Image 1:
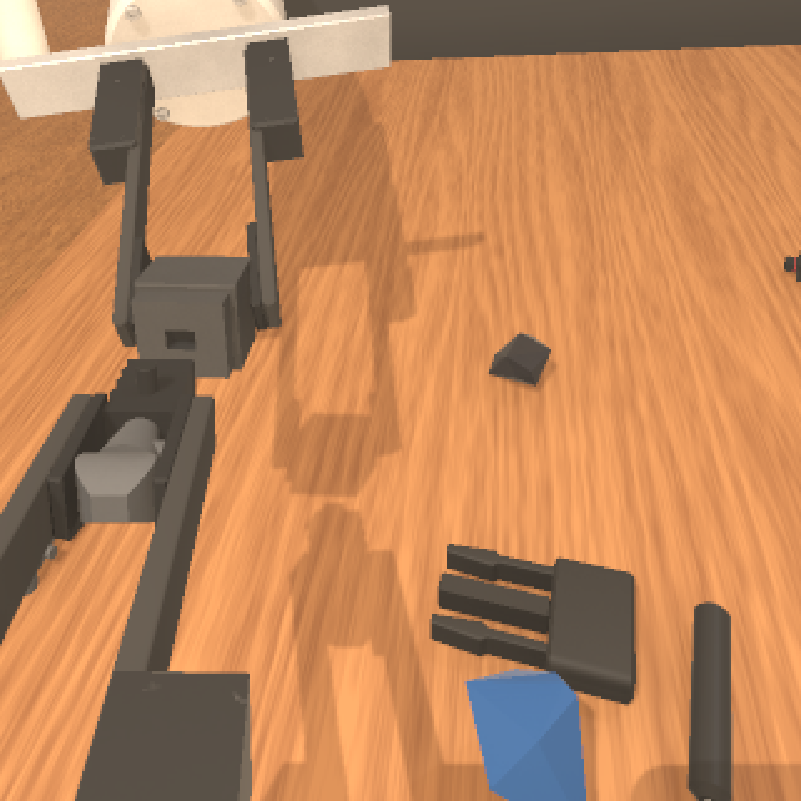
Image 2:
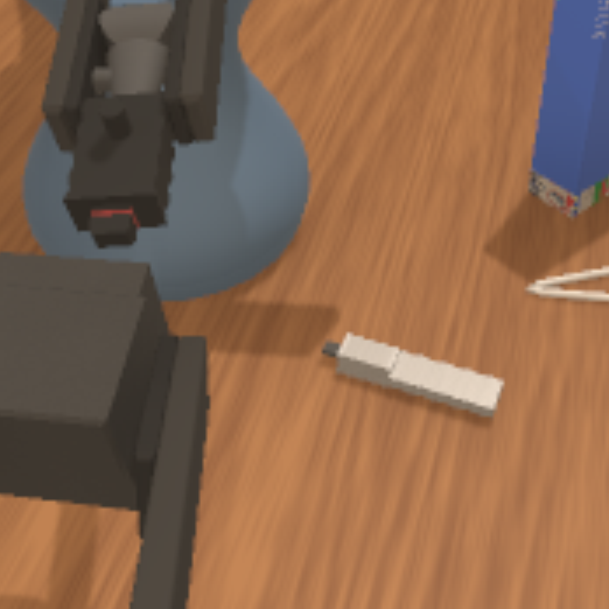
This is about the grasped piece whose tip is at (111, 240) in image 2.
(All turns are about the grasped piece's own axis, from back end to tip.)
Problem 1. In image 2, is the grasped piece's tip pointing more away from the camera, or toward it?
toward
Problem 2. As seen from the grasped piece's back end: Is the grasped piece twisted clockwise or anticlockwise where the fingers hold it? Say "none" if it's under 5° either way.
none
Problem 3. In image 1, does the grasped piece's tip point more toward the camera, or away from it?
away
